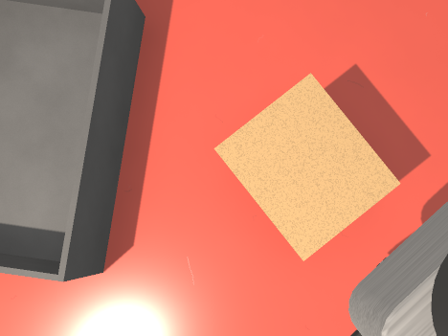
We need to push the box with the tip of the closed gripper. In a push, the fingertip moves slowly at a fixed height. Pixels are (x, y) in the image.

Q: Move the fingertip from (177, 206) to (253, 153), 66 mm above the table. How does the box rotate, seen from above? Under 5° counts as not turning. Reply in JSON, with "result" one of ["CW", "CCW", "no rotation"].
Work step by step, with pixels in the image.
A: In the image, it goes mostly right.
The center of mass is at (303, 174). Projected to the push's height, it's at (306, 167).
The push's line passes above the center of mass.
Pushing right, above the center of mass, turns it clockwise.
Answer: {"result": "CW"}
